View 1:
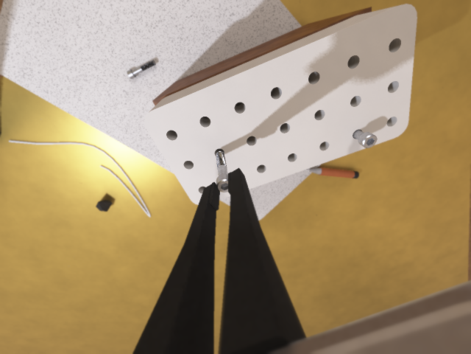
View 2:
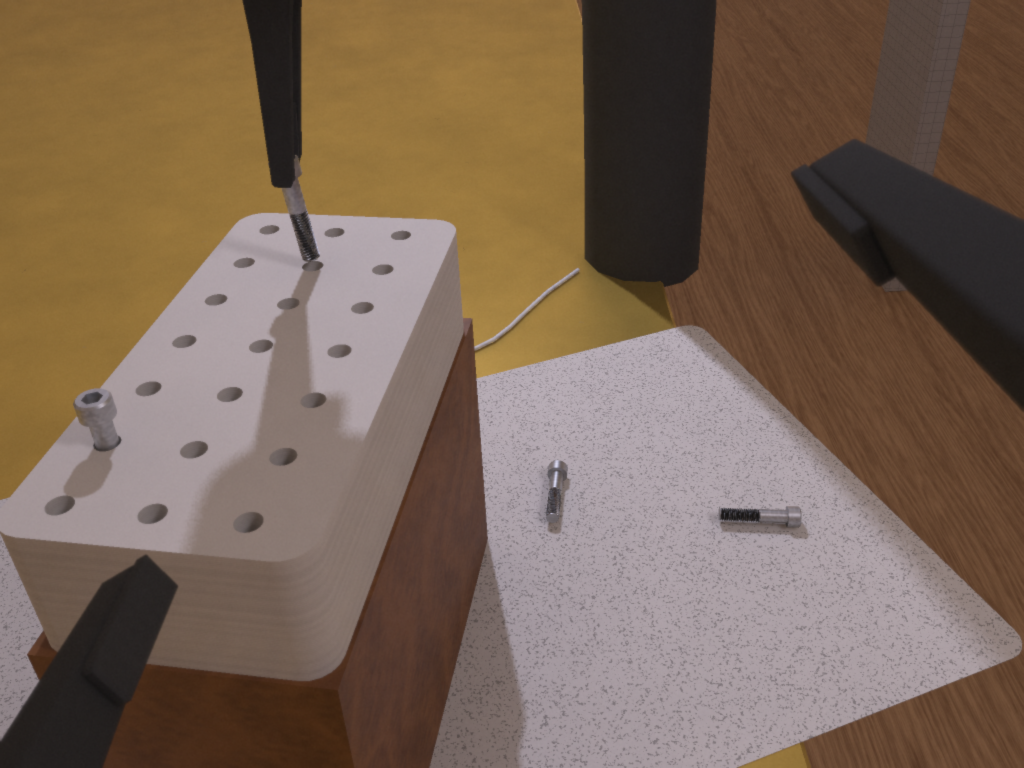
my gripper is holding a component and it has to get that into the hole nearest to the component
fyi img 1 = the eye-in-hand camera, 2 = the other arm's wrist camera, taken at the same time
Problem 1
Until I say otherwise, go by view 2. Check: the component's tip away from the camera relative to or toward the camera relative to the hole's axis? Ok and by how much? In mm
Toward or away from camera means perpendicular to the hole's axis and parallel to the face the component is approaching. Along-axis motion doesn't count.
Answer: toward, 0.4 mm

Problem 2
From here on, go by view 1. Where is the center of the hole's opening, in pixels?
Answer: (219, 153)

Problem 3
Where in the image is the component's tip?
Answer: (220, 154)

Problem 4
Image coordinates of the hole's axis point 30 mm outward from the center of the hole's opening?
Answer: (220, 175)

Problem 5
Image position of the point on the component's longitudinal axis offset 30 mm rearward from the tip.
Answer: (224, 181)

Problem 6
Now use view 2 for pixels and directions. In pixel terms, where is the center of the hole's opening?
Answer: (312, 266)

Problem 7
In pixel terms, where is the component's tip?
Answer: (311, 257)

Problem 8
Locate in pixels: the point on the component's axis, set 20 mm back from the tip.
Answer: (295, 202)

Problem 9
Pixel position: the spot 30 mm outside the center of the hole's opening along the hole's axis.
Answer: (298, 181)

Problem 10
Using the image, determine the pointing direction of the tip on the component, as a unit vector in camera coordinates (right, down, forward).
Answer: [0.14, 0.80, 0.58]

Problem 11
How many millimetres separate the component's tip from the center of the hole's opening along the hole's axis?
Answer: 3.3 mm

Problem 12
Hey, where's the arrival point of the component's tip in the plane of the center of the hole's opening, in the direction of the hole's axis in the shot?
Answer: (312, 266)

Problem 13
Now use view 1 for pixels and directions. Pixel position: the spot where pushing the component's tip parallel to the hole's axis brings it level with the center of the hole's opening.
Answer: (219, 152)
